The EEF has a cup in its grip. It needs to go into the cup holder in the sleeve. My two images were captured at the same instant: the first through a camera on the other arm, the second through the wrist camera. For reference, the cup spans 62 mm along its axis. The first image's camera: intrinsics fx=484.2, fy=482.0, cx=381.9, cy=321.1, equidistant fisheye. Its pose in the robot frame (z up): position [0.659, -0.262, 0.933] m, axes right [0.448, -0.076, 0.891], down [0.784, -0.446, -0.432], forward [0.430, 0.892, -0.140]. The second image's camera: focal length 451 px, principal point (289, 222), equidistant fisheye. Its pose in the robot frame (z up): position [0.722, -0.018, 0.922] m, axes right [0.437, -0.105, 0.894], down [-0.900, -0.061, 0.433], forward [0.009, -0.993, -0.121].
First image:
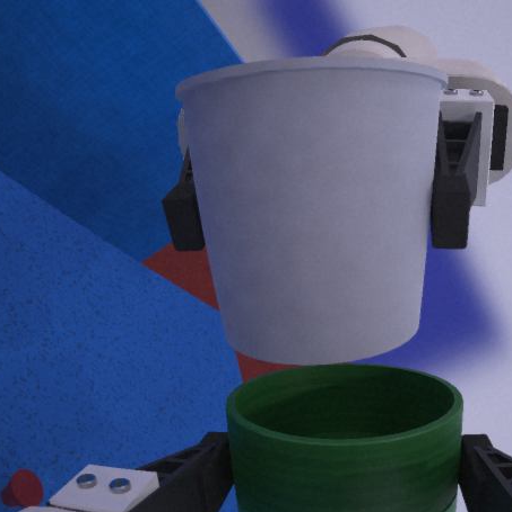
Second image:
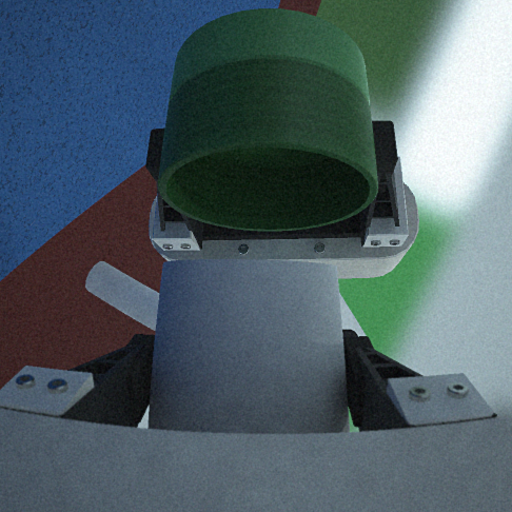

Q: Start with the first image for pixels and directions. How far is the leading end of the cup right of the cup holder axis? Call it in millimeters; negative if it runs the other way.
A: -5.6

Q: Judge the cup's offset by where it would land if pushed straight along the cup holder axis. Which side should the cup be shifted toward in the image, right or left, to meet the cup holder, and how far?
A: Right, 5.6 mm

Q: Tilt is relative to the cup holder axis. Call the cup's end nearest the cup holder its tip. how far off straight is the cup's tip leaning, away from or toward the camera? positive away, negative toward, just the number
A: +10°

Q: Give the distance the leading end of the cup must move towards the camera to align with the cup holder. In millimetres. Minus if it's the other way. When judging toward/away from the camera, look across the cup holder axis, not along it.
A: -2.6

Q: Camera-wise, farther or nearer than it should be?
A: Nearer

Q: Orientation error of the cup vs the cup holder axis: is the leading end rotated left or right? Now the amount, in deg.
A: 2° right

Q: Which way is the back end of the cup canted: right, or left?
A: It's canted left.

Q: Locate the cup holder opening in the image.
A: (344, 394)

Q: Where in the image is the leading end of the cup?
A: (322, 323)

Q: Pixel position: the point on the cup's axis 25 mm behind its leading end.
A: (316, 229)

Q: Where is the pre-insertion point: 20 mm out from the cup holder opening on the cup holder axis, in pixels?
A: (343, 323)

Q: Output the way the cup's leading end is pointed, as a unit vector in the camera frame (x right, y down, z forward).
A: [0.02, 0.94, 0.35]

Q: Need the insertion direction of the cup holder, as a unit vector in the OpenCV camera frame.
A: [0.00, 0.98, 0.18]

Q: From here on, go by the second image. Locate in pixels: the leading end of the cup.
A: (250, 266)

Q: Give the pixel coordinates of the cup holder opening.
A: (267, 196)

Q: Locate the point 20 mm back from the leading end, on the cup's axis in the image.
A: (249, 334)

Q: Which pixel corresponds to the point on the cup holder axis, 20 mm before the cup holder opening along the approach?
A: (267, 261)

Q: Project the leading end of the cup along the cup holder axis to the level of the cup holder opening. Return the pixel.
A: (251, 201)

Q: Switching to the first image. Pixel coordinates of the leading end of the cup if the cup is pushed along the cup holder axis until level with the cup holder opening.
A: (323, 397)
